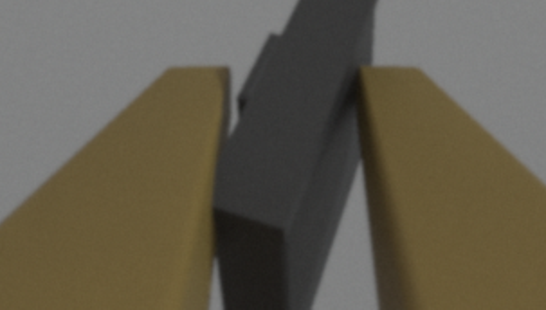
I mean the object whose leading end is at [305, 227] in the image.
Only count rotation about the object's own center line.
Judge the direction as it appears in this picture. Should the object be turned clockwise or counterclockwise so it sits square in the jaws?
Counterclockwise
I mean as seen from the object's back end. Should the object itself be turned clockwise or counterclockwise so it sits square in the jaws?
Counterclockwise
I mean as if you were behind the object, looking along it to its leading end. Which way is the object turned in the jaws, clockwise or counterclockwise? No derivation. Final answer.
Clockwise
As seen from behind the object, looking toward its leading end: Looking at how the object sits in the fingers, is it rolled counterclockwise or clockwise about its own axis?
Clockwise
